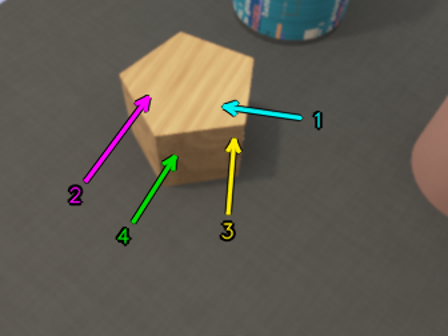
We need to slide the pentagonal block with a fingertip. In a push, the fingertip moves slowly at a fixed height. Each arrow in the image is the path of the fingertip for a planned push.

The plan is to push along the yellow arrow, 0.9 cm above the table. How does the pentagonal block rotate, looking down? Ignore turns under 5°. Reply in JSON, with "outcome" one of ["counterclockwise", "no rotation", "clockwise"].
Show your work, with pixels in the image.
The push goes from (228, 213) to (234, 140).
In the image, it goes mostly up.
The center of mass is at (191, 113). Projected to the push's height, it's at (192, 129).
The push's line passes right of the center of mass.
Pushing up, right of the center of mass, turns it counterclockwise.
Answer: {"outcome": "counterclockwise"}
